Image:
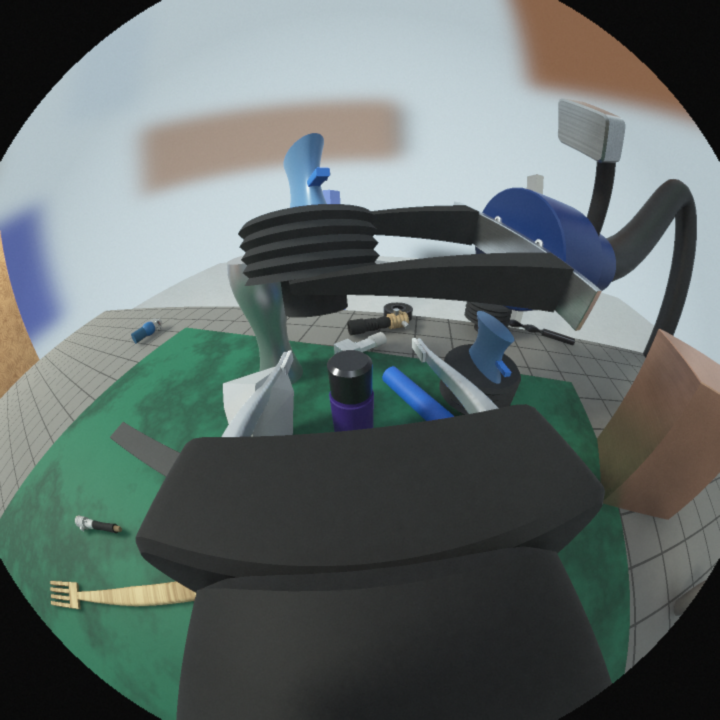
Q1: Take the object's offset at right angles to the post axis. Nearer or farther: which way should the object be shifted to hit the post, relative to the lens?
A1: Farther

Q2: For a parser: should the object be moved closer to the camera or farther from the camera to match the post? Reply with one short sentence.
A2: It should be moved farther from the camera.

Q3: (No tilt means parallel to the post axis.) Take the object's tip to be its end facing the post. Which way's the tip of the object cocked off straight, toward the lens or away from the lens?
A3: Toward

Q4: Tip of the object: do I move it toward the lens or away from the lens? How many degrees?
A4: Away from the lens, 12°

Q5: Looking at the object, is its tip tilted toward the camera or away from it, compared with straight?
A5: toward

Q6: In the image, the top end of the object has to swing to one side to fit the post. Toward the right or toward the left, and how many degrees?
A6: Toward the right, 2°

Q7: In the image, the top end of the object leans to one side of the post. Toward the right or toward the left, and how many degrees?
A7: Toward the left, 2°

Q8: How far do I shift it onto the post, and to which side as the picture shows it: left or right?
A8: 12.6 mm to the right

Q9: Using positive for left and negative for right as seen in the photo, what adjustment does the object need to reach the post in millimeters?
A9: -12.6 mm

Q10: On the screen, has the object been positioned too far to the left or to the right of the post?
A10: It has been positioned too far to the left.
